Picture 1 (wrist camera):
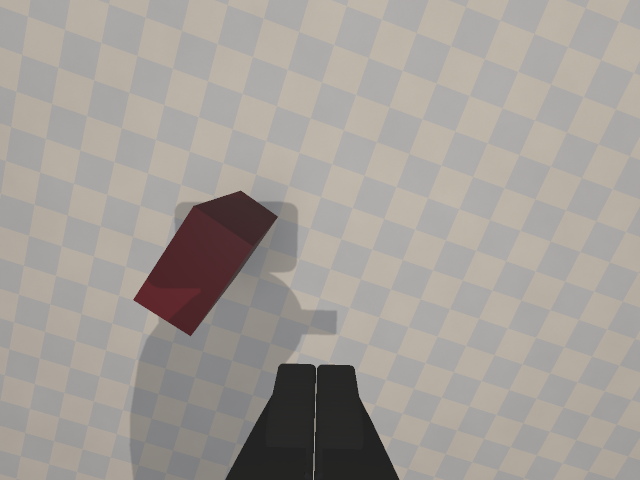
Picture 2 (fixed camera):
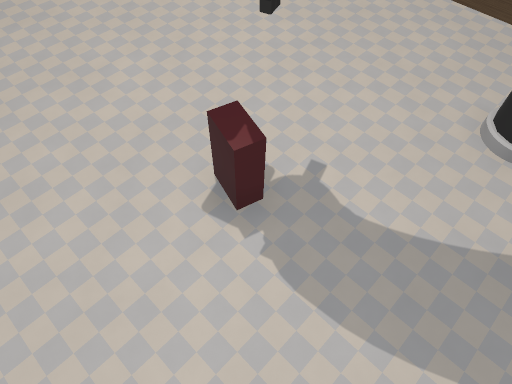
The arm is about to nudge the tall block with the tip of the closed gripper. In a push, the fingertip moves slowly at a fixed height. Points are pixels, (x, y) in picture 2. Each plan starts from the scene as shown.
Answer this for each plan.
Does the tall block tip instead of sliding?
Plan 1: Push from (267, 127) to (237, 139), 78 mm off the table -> Yes
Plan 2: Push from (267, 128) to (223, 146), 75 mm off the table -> Yes
